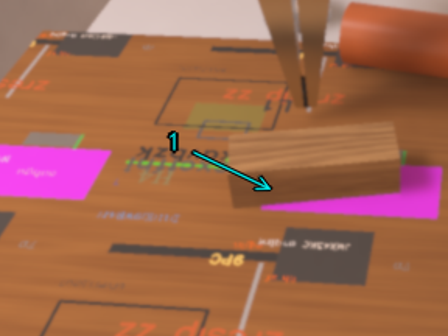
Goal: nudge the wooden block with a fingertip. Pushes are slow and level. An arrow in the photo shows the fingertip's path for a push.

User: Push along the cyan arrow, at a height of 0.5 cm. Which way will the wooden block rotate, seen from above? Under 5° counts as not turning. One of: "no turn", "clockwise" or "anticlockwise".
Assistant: anticlockwise

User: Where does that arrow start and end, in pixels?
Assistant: From [193, 152] to [269, 188]
